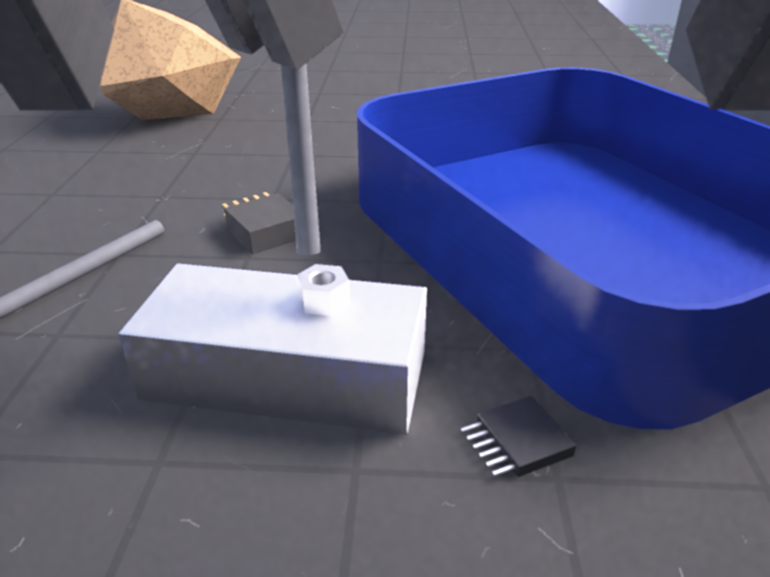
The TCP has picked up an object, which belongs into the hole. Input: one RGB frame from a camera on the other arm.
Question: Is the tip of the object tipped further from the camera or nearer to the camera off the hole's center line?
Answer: nearer

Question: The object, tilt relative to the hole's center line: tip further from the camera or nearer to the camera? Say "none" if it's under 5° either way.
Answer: nearer

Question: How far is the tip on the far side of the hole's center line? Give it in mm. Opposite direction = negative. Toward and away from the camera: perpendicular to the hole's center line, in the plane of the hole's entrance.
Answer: 3

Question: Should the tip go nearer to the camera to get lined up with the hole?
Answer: yes
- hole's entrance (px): (322, 277)
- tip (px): (308, 251)
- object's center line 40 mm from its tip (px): (297, 113)
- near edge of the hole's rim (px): (323, 284)
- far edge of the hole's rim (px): (321, 271)
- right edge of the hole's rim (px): (334, 277)
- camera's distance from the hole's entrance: 20.0 cm
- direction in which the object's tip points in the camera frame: [0.04, 0.94, 0.32]
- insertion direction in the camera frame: [0.00, 0.83, 0.56]
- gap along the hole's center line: 8 mm
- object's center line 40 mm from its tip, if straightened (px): (298, 121)
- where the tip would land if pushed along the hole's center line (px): (310, 273)
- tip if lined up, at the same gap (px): (321, 255)
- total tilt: 15°
